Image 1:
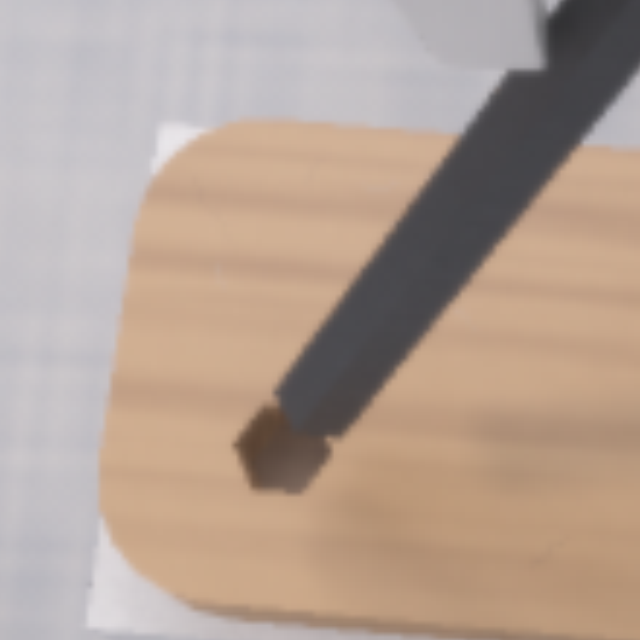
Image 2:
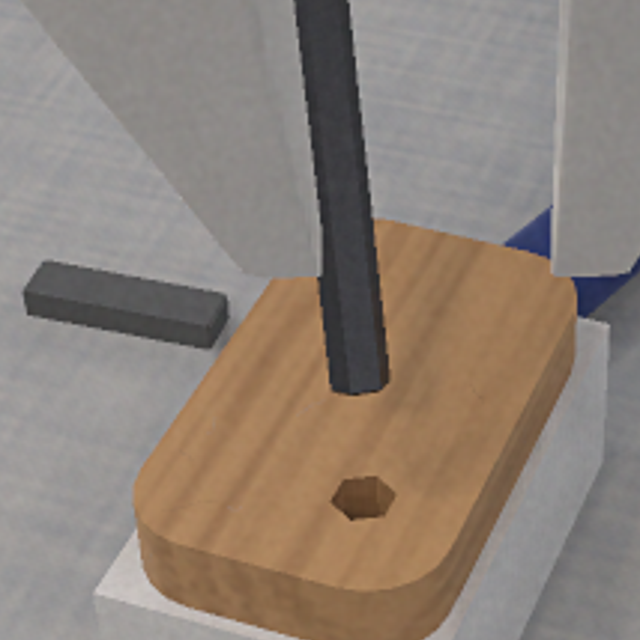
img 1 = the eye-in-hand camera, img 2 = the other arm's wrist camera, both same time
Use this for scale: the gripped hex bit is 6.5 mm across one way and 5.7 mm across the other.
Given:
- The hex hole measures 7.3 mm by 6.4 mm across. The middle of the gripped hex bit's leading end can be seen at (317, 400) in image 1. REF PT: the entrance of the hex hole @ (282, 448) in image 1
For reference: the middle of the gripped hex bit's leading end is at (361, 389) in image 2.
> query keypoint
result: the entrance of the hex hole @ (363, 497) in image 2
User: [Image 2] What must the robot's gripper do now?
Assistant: Swing the gripped hex bit's tail end 4° right and 28° closer to the camera, pivoting on its tip. Roll it 6° clockwise, as seen from its tail end. Move the gripped hex bit 4.4 mm closer to the camera. Then push it straight in.
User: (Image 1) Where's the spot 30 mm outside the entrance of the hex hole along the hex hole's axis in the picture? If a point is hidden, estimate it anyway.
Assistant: (205, 362)
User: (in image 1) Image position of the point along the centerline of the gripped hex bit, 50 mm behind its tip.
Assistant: (585, 53)
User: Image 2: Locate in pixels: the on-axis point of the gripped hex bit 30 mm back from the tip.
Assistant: (329, 109)
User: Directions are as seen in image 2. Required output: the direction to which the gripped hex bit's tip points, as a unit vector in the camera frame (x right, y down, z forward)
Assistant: [0.09, 0.97, 0.23]
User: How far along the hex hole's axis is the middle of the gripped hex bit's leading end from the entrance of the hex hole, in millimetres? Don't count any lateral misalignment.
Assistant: 11.9 mm
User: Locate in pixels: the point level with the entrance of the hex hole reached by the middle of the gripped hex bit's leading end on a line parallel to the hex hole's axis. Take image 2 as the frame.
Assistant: (364, 469)
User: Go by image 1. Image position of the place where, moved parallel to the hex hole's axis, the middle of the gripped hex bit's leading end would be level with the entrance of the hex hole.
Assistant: (342, 432)
